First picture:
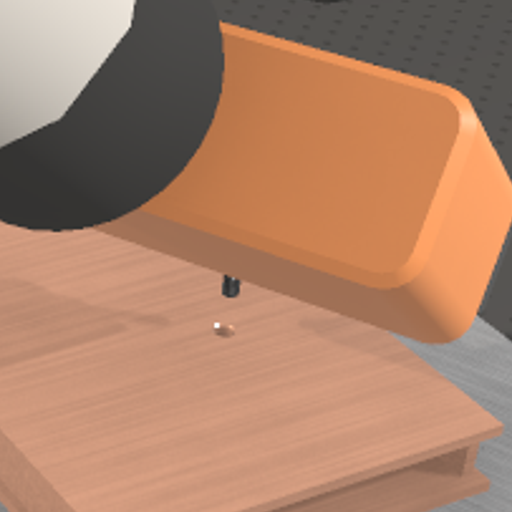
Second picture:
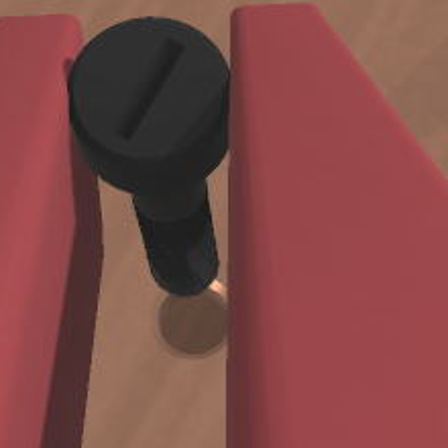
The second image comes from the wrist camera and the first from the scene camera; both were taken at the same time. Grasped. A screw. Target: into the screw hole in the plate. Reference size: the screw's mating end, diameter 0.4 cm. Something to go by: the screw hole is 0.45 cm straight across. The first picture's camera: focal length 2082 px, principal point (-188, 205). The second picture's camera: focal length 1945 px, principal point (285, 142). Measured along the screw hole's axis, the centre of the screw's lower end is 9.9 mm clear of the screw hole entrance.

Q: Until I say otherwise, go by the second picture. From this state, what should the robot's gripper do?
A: It's lined up and straight, so slide it straight in.
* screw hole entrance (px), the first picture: (224, 330)
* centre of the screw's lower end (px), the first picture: (230, 293)
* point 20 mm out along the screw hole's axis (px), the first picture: (235, 254)
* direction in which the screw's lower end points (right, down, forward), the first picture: [-0.02, 0.86, 0.52]
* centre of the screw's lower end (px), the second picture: (184, 265)
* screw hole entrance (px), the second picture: (193, 317)
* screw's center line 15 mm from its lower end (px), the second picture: (165, 169)
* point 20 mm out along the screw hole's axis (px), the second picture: (170, 204)
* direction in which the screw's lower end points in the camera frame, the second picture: [0.02, 0.38, 0.93]
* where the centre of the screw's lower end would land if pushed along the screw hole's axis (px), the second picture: (195, 316)
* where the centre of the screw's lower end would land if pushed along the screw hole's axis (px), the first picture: (224, 330)
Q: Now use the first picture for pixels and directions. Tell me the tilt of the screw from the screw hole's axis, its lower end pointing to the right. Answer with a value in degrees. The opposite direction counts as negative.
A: 0
